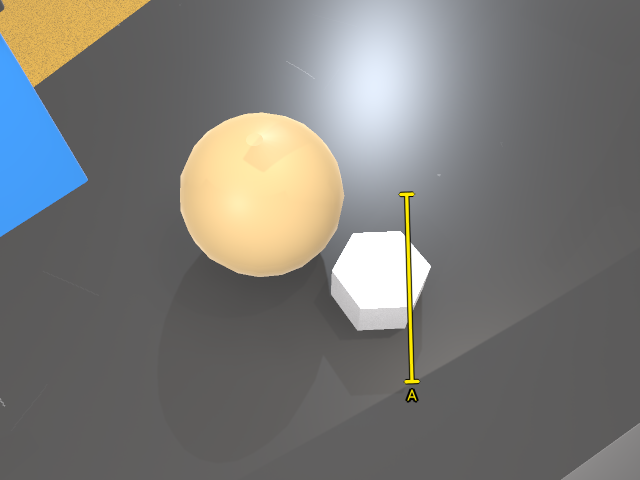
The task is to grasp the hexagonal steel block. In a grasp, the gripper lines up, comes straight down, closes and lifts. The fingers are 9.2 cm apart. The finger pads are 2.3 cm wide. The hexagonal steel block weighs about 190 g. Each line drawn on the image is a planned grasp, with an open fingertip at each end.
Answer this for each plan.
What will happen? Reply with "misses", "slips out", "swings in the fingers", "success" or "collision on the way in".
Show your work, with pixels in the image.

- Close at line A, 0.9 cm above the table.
Open fingertips: [411, 381] and [406, 194]
Way in: clear.
The fingers overlap it by 1.3 cm from their tips.
Width at the pads: 3.6 cm
Once gripped, the pads press on it head-on.
Weight: about 190 g
Center of mass: [379, 280], 1.1 cm horizontally from the middle of where it's gripped
The pads can hold that.
Answer: success
